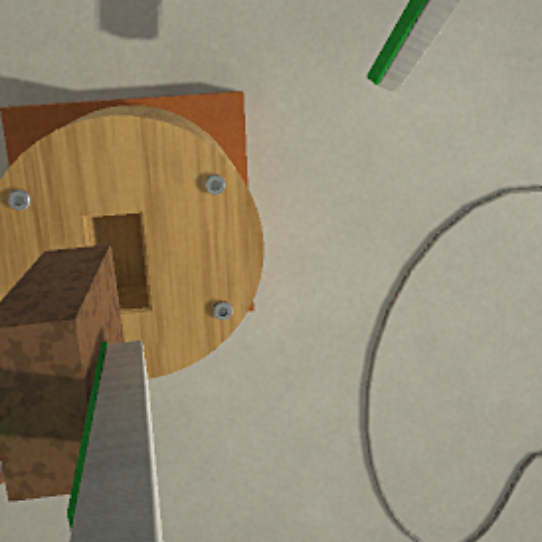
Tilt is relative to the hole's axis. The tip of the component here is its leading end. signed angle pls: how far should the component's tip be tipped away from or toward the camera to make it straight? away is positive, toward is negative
-2°
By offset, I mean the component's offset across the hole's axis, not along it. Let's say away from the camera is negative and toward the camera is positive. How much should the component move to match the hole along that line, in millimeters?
-1.9 mm
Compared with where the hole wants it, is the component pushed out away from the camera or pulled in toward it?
Pulled in
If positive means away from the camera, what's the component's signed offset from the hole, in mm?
-1.9 mm
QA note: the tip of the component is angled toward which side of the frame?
Right
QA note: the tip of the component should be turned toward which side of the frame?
Left
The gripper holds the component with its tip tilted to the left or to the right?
The tip is tilted to the right.
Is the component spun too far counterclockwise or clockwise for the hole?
Counterclockwise
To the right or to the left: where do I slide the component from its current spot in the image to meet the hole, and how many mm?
To the right, 4.5 mm
